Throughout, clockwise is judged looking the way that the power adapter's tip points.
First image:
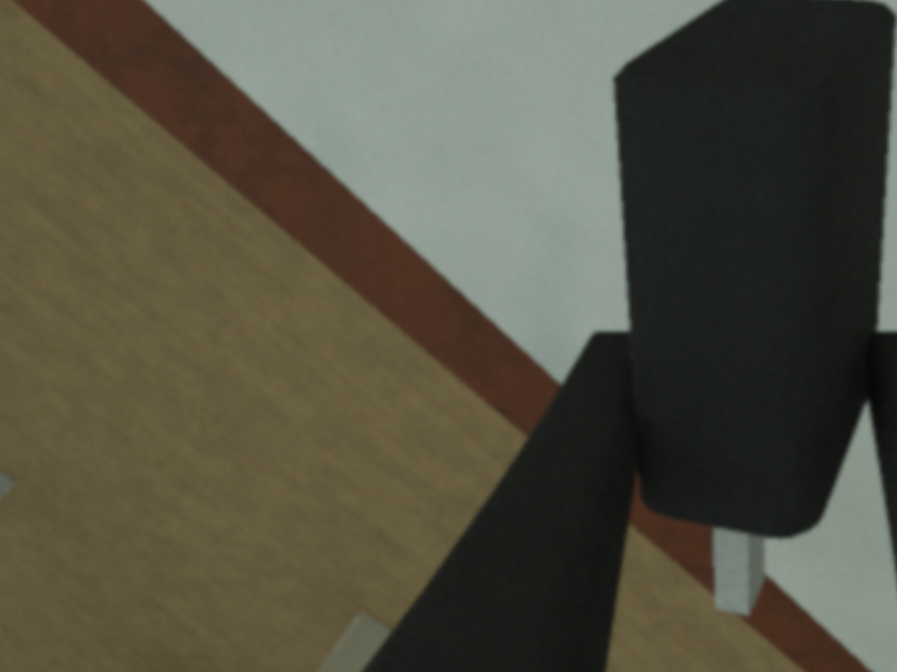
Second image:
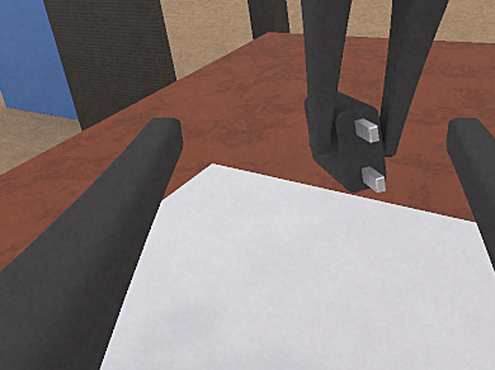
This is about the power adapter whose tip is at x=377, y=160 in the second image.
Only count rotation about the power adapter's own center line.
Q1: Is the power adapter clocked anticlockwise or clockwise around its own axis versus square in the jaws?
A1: Clockwise
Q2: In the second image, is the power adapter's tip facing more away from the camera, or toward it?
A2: Toward
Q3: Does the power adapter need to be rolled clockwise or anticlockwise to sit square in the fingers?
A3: Anticlockwise
